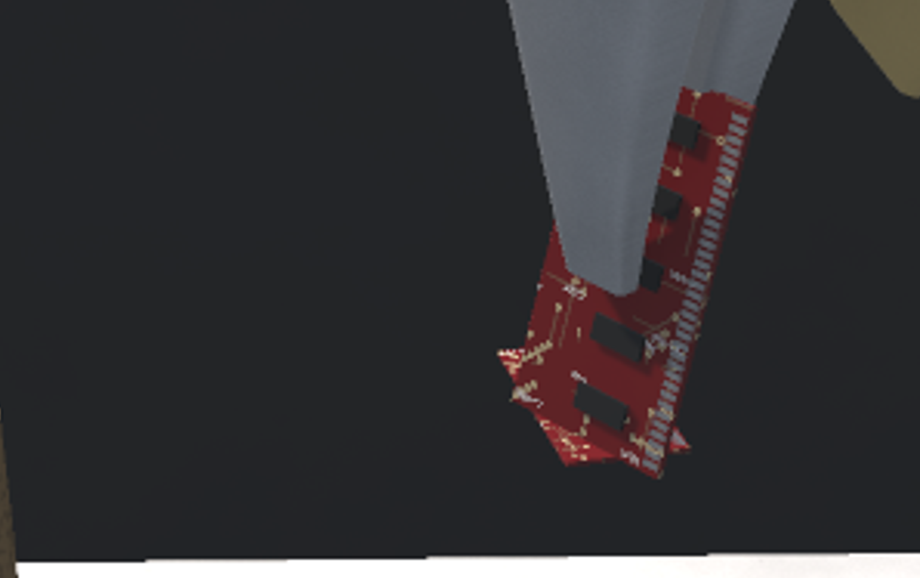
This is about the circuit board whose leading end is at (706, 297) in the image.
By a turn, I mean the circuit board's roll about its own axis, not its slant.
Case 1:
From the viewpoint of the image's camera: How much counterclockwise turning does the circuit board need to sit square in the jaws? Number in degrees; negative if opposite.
14

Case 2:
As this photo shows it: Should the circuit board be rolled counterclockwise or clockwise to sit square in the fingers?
Counterclockwise

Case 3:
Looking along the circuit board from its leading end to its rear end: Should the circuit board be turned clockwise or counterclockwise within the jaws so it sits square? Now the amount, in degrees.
14° counterclockwise
